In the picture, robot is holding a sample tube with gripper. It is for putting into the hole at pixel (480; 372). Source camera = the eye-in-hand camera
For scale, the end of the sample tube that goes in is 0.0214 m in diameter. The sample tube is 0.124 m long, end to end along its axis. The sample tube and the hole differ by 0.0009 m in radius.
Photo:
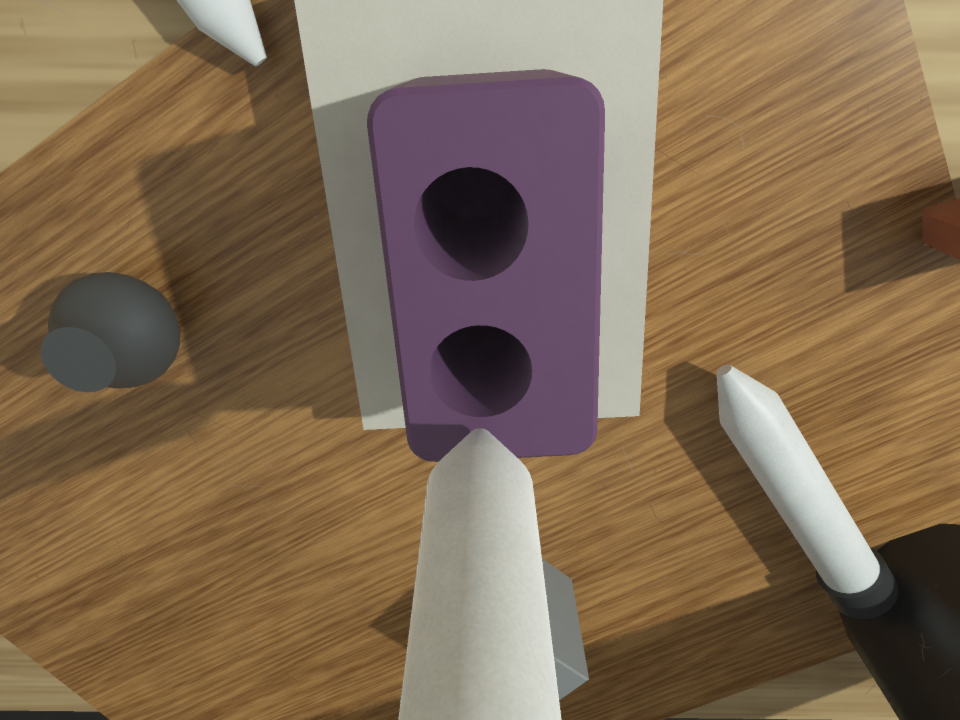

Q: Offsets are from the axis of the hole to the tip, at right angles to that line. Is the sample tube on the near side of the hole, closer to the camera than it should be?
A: No
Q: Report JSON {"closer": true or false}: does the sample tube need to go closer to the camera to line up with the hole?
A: {"closer": true}
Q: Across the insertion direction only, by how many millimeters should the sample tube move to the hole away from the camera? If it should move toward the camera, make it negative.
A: -15 mm
